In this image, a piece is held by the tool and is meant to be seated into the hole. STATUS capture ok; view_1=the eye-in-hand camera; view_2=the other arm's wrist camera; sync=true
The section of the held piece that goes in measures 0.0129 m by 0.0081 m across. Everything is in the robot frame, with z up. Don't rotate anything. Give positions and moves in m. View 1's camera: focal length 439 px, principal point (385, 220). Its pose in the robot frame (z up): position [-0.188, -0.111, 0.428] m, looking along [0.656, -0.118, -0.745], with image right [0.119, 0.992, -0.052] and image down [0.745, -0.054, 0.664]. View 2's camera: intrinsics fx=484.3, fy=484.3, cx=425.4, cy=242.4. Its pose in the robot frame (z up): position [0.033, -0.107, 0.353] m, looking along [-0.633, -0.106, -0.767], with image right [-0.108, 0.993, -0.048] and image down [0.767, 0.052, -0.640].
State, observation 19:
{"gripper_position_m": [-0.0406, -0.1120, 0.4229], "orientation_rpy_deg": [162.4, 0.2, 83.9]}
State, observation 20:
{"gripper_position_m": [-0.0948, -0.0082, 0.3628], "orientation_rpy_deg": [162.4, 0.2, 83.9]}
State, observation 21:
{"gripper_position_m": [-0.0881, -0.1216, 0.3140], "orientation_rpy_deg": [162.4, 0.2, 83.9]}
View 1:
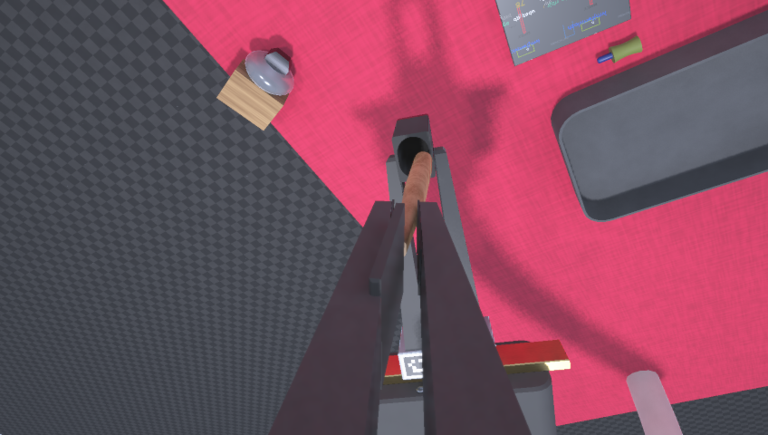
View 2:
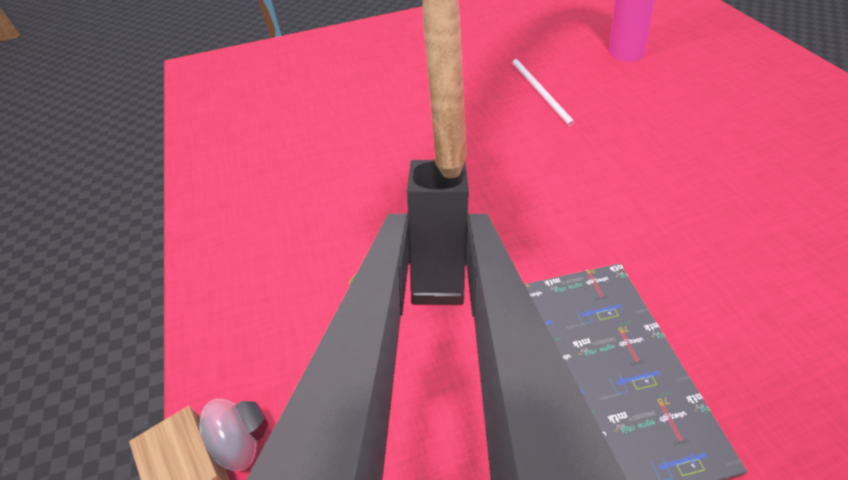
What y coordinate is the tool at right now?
-0.1216
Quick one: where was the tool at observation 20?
[-0.0948, -0.0082, 0.3628]
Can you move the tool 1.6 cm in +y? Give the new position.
[-0.0881, -0.1056, 0.3140]
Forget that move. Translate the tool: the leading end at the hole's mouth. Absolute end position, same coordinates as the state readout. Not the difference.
[-0.0896, -0.1261, 0.3114]
